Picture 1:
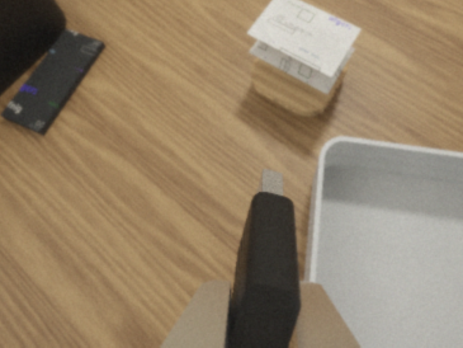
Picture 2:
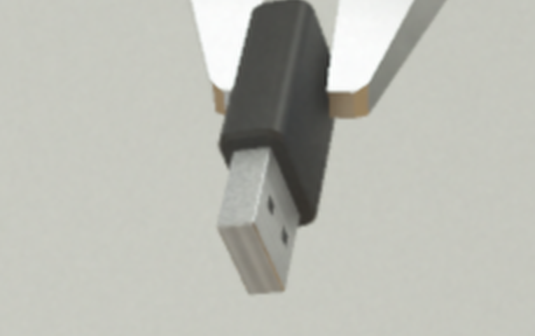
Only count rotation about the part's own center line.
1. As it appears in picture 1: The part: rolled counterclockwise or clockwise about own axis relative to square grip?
clockwise
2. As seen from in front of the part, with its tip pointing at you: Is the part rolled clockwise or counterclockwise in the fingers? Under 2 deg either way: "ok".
counterclockwise
